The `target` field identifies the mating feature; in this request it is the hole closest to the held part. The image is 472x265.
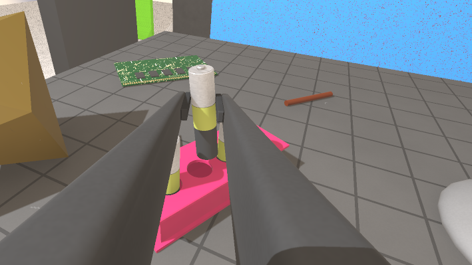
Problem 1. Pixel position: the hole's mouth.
(199, 168)
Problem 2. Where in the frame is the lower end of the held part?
(207, 153)
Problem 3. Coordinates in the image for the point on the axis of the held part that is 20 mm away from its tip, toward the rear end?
(204, 118)
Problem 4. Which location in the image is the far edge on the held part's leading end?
(207, 147)
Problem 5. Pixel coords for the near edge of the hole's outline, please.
(198, 177)
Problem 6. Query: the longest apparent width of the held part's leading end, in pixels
21
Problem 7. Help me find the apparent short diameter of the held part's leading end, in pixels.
13
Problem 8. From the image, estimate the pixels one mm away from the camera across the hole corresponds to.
1.4
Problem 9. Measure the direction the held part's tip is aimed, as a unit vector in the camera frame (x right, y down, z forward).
[0.07, 0.87, 0.49]
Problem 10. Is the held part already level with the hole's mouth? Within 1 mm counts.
no
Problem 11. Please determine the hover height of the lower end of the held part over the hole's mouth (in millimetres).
8.0
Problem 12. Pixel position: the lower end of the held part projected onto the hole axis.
(200, 155)
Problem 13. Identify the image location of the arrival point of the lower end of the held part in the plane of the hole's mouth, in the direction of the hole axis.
(206, 165)
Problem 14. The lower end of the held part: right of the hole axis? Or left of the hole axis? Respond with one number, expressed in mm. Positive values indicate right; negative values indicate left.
3.3
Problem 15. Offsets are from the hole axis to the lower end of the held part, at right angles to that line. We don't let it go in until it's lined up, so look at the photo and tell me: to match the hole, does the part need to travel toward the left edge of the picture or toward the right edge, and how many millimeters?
Toward the left edge, 3.3 mm
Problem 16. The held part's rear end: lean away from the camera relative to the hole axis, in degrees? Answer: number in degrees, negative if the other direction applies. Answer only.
1
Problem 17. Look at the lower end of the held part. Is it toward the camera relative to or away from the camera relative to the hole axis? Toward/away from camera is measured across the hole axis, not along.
away
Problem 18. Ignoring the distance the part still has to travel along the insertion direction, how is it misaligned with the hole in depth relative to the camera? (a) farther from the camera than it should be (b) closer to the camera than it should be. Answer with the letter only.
a
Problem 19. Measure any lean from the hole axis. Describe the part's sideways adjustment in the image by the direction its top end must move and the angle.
Right, 7°
